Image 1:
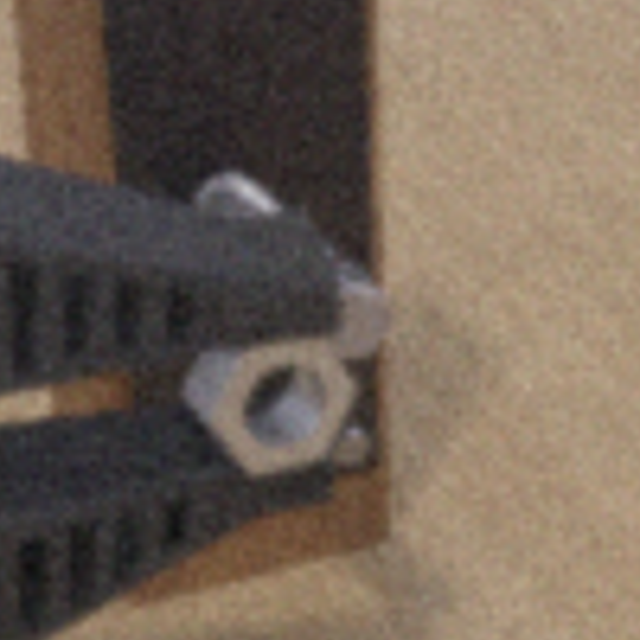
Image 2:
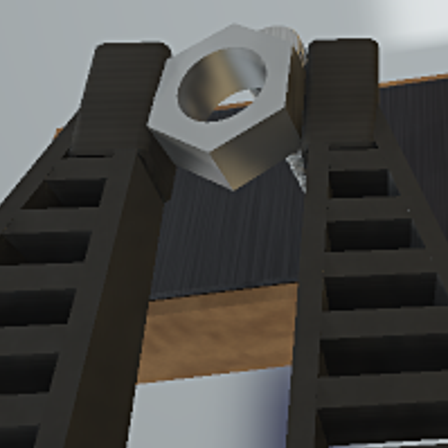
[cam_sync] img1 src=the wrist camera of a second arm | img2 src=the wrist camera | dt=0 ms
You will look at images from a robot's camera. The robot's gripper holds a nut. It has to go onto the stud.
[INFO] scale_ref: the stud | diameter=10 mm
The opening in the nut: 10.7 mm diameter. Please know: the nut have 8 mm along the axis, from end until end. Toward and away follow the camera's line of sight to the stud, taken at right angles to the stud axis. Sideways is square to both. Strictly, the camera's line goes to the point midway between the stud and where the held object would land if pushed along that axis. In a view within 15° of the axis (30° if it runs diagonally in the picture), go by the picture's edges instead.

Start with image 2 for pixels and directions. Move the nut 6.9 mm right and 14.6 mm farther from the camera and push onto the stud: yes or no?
Yes. It's already straight, so go ahead.
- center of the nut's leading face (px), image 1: [255, 376]
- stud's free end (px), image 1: [357, 324]
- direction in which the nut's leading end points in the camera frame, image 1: [-0.51, -0.44, 0.74]
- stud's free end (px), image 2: [267, 50]
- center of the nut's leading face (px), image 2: [245, 123]
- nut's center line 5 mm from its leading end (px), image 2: [232, 100]
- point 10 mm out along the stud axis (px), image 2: [245, 4]
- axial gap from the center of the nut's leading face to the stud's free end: 5.5 mm
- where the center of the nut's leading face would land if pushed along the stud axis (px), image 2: [259, 148]
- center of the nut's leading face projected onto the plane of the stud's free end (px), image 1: [236, 358]
